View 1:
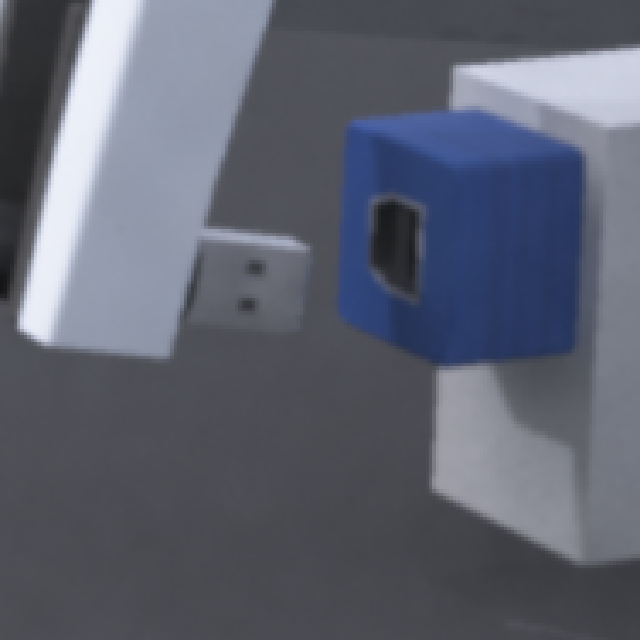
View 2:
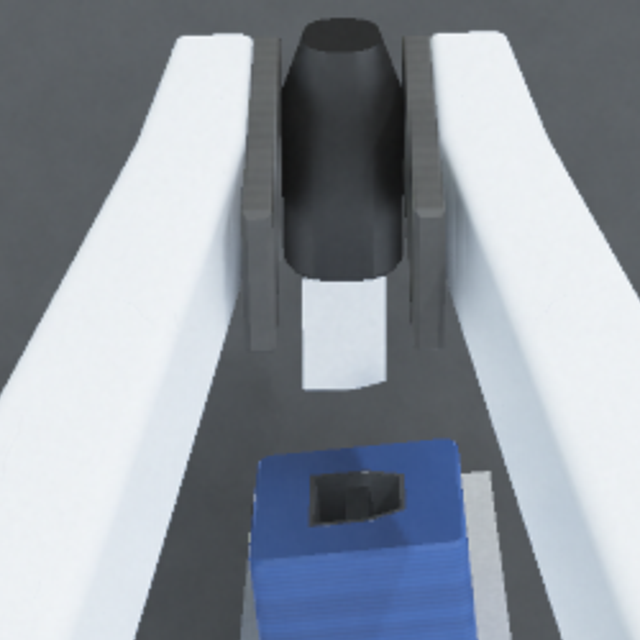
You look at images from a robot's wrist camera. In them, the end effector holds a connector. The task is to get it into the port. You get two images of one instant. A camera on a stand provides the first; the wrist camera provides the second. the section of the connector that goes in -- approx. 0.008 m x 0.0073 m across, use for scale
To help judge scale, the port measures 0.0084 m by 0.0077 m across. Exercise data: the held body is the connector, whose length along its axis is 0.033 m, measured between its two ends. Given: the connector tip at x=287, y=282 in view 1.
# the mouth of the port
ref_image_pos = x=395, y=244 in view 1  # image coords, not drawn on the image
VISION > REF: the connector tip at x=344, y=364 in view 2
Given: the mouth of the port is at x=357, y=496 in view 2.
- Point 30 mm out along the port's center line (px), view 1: x=120, y=277
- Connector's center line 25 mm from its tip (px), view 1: x=48, y=254
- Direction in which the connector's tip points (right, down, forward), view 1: [0.92, 0.13, 0.37]
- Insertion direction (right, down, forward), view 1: [0.90, -0.07, 0.43]
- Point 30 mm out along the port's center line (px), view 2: x=320, y=184
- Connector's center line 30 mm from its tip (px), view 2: x=341, y=71
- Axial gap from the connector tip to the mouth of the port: 11.7 mm
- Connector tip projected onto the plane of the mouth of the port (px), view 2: x=358, y=482
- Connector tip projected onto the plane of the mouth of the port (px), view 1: x=393, y=269
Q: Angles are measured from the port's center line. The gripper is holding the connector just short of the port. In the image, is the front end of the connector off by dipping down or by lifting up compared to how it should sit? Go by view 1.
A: down
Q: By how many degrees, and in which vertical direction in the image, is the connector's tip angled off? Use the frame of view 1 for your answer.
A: 12° down
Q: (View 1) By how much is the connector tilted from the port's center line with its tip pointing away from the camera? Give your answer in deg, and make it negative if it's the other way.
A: -2
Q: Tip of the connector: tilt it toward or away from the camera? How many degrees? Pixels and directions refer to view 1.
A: Away, 2°
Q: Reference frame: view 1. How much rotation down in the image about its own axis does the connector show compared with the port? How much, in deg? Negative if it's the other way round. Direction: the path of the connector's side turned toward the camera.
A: 0
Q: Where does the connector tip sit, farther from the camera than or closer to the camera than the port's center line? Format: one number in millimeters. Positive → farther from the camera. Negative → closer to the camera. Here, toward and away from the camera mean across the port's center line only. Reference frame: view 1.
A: 0.9
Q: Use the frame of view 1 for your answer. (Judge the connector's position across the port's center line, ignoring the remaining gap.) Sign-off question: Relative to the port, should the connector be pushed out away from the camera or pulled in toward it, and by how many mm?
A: In toward the camera, 0.9 mm
